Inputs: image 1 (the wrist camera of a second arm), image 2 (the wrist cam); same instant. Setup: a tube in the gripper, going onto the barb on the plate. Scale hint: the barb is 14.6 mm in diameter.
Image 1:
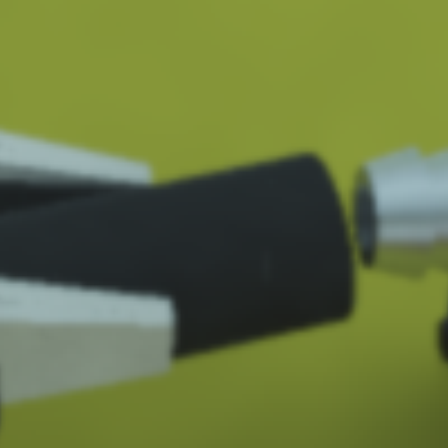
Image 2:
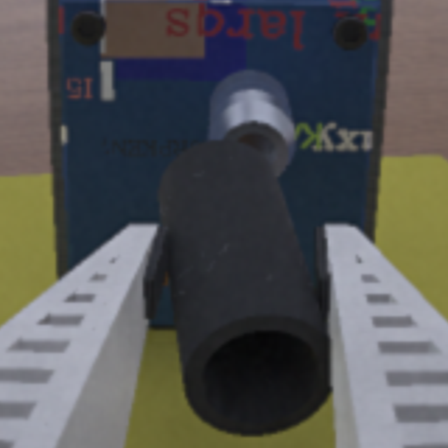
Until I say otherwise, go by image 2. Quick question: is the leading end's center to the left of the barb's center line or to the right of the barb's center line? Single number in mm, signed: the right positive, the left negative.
-6
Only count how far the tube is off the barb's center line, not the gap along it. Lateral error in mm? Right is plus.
-6 mm
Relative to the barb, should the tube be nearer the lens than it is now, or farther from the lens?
Nearer
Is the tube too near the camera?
No
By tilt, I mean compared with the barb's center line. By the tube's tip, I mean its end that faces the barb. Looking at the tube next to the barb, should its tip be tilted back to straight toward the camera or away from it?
Its tip should be tilted back away from the camera.
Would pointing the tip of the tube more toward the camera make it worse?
Yes
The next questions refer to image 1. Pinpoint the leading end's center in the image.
(328, 236)
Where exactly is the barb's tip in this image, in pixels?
(364, 217)
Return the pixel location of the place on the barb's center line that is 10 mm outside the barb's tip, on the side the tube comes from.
(273, 222)
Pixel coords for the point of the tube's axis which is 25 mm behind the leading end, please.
(112, 283)
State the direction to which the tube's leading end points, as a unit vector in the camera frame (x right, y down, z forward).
[0.95, -0.22, 0.22]
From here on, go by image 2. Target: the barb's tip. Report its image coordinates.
(253, 154)
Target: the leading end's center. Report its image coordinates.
(218, 193)
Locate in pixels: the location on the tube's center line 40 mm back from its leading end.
(252, 341)
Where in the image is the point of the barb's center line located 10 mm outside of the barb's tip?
(255, 177)
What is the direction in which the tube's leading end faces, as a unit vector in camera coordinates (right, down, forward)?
[-0.16, -0.51, 0.85]
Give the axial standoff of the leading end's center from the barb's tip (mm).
2 mm
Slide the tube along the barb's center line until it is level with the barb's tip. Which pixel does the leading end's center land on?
(218, 187)
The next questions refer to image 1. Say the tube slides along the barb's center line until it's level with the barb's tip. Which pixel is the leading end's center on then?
(348, 235)
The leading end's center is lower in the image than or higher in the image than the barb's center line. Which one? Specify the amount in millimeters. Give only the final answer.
lower, 2 mm
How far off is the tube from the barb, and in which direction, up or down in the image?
2 mm down
